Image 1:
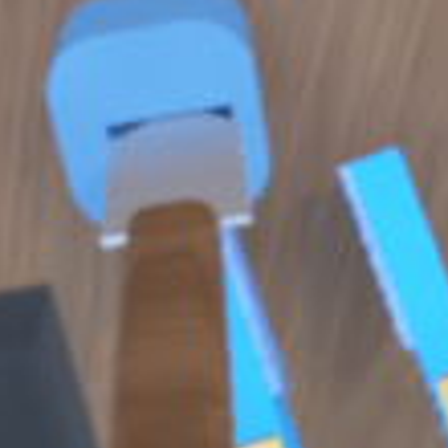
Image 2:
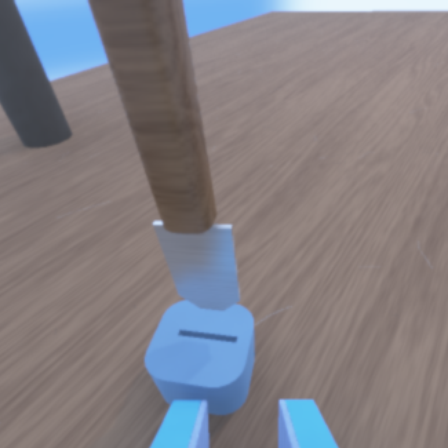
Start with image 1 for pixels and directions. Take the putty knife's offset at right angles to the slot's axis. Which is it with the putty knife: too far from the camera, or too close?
Too close to the camera, 6.0 mm.
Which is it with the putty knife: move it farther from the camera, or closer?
Move it farther from the camera, 6.0 mm.
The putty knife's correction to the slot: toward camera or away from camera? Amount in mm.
Away from camera, 6.0 mm.
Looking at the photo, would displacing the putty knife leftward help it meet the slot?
Yes
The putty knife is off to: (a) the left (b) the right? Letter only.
b
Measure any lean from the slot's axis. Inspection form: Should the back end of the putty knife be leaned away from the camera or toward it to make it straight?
The back end should be leaned 3.5° toward the camera.
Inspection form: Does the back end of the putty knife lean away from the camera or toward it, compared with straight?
The back end leans 3.5° away from the camera.
